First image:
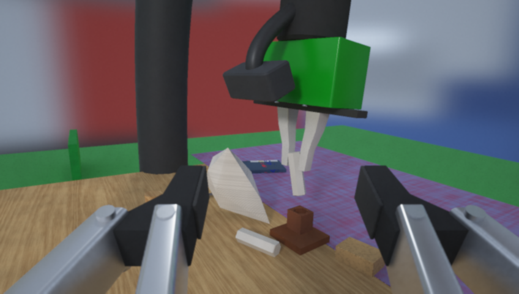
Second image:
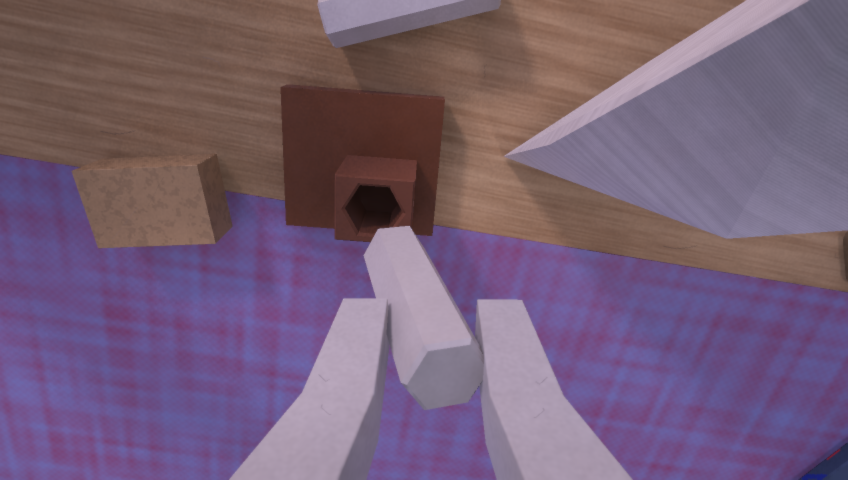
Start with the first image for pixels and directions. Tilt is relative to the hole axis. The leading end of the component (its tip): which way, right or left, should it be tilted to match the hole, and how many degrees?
Left, 10°
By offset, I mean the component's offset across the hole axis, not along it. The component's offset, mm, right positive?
-2 mm
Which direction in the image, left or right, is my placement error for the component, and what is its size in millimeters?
Left, 2 mm
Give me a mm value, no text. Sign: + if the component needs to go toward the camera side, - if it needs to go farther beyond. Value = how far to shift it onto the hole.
7
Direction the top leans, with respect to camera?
Away from the camera.
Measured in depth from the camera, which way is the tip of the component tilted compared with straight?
Toward the camera
